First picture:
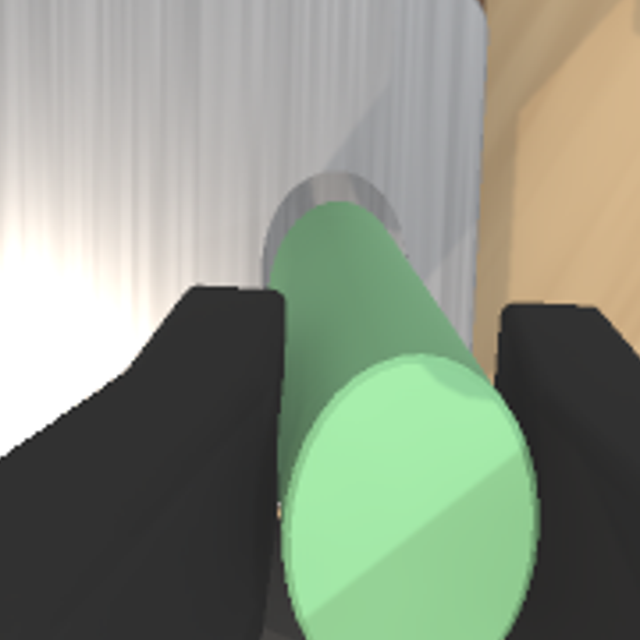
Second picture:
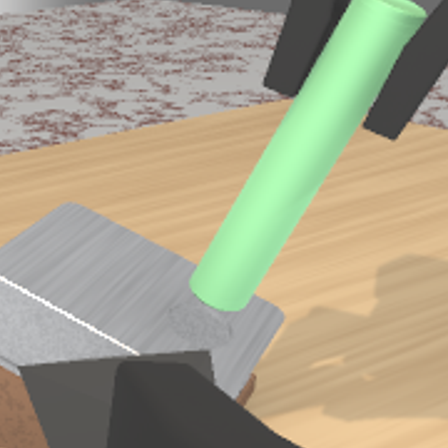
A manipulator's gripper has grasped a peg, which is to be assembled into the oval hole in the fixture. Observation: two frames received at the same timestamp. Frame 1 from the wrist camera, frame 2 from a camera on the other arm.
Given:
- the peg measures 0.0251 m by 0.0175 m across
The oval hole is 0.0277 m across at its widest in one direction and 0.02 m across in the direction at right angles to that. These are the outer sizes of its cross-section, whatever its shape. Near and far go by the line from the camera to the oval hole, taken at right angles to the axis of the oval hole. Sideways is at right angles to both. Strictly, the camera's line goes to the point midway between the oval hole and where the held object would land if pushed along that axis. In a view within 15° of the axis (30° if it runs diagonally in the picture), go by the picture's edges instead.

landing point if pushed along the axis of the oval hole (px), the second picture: (199, 325)
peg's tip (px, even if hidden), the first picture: (335, 296)
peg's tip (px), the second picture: (217, 292)
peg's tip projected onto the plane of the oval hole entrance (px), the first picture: (333, 277)
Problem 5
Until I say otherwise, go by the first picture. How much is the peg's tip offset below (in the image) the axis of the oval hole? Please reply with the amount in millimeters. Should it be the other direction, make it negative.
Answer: 1.1
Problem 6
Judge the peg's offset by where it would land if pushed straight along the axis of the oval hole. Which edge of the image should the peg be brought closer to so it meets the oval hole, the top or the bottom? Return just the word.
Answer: top
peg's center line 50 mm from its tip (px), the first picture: (365, 390)
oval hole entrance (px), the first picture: (334, 270)
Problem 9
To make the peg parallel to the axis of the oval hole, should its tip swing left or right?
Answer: right
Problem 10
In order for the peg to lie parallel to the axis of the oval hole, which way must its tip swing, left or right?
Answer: right
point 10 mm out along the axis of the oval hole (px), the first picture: (335, 285)
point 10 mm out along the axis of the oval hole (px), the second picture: (215, 297)
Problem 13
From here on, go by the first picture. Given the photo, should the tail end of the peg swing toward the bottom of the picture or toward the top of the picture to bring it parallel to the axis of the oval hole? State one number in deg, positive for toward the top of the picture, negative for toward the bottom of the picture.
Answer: -2
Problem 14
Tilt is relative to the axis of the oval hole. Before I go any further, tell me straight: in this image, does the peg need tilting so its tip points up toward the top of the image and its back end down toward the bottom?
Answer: Yes
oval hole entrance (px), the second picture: (200, 324)
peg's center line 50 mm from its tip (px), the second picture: (308, 142)
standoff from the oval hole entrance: 12.2 mm
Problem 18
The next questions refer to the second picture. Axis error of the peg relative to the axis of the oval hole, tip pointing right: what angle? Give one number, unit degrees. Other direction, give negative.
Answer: -2
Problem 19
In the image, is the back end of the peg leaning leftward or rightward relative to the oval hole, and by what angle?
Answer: Rightward, 2°
